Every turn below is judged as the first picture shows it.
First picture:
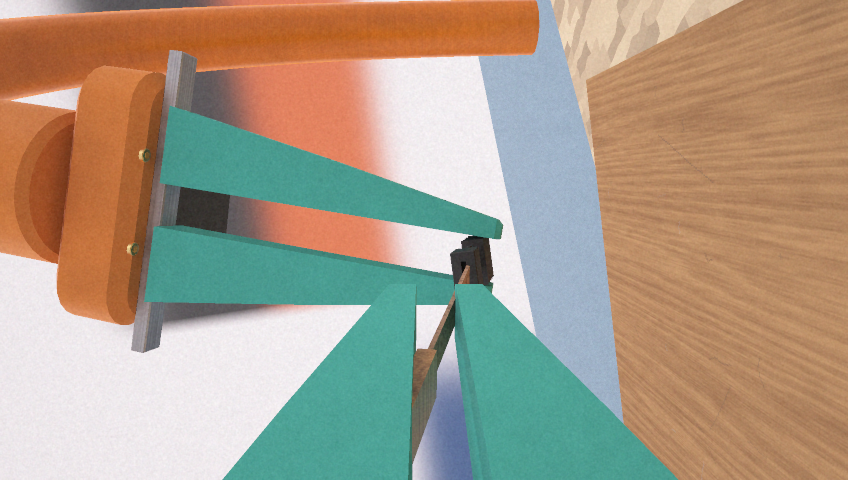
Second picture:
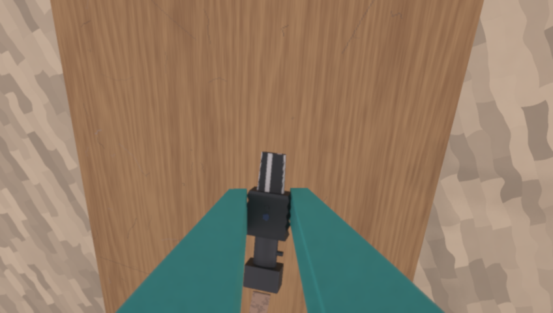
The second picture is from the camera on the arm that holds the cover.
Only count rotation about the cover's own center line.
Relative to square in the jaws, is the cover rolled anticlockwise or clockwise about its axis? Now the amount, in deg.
16° anticlockwise
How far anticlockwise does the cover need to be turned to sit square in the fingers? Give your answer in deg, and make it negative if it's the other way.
-16
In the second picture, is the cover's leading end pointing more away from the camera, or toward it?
Away
